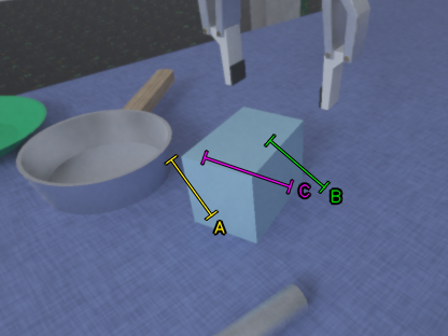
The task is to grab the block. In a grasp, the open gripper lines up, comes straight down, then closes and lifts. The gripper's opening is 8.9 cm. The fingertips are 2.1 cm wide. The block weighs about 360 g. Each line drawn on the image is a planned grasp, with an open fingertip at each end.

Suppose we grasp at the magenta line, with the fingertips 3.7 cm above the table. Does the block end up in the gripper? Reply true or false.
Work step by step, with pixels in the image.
Open fingertips: (204, 157) and (290, 186)
Way in: clear.
The fingers overlap it by 3.1 cm from their tips.
Width at the pads: 6.2 cm
Once gripped, the pads press on it head-on.
Weight: about 360 g
Center of mass: (249, 170), 0.7 cm horizontally from the middle of where it's gripped
The pads can hold that.
Answer: true
